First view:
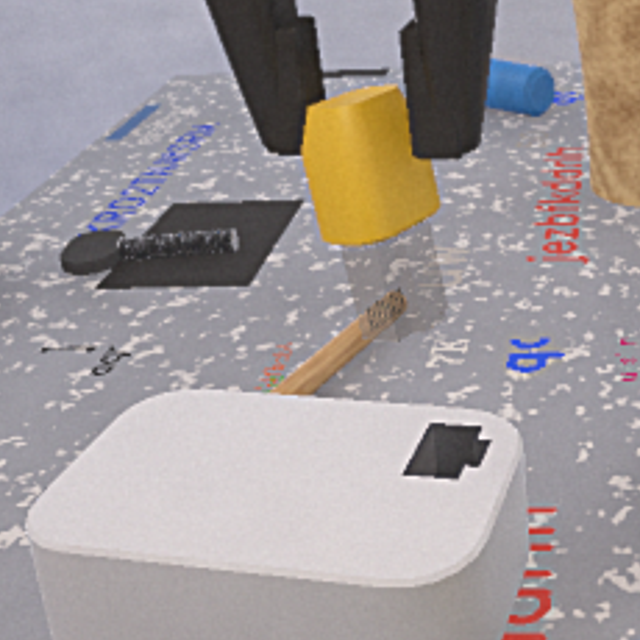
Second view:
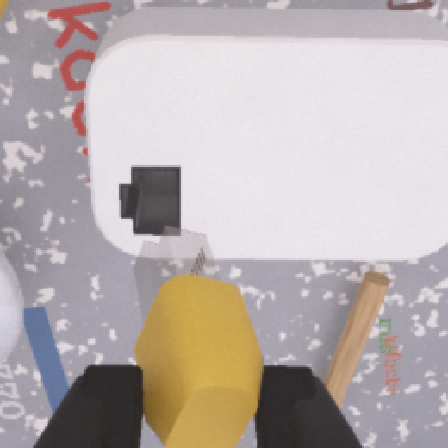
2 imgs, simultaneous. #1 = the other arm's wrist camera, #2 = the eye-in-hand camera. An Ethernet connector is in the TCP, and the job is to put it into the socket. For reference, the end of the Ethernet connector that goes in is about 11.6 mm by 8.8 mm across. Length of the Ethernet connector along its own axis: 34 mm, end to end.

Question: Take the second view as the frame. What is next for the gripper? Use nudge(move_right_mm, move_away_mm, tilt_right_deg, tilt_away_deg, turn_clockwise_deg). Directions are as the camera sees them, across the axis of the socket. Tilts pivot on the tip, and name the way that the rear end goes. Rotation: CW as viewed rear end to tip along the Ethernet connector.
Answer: nudge(-3.4, 1.2, -10, -4, -20)
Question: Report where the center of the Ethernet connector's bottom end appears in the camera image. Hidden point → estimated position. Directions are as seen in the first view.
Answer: [406, 324]
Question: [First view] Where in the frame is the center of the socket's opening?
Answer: [443, 450]
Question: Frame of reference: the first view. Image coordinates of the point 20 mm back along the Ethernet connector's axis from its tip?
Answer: [375, 191]
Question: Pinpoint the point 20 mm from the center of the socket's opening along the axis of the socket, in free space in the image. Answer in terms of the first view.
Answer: [432, 331]
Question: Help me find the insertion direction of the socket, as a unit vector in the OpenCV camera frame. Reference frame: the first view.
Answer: [0.05, 0.94, 0.33]
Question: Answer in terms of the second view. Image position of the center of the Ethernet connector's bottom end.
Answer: [172, 260]
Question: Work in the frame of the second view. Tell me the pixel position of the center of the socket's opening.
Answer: [156, 201]
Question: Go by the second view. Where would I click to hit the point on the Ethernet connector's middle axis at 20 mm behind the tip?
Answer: [193, 347]
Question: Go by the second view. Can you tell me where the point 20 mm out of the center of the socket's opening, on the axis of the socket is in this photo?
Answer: [150, 260]
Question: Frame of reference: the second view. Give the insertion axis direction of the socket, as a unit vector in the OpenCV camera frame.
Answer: [-0.01, -0.52, 0.85]
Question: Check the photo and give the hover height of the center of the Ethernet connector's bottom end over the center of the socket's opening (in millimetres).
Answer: 21 mm
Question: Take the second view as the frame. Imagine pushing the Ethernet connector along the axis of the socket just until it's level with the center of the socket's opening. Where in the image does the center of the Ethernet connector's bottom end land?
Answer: [176, 197]
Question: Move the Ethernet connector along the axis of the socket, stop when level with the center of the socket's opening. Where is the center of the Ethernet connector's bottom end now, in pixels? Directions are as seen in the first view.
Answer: [419, 451]
